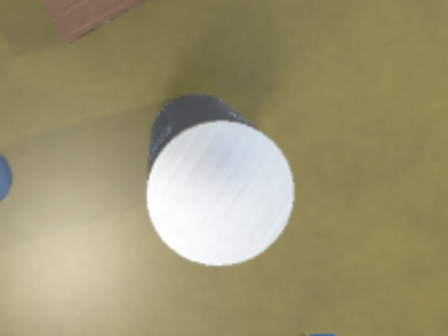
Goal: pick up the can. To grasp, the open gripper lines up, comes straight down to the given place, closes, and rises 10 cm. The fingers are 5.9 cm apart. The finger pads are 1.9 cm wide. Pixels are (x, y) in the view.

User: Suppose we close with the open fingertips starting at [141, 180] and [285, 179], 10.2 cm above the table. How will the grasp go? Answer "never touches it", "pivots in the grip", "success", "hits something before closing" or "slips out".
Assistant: success
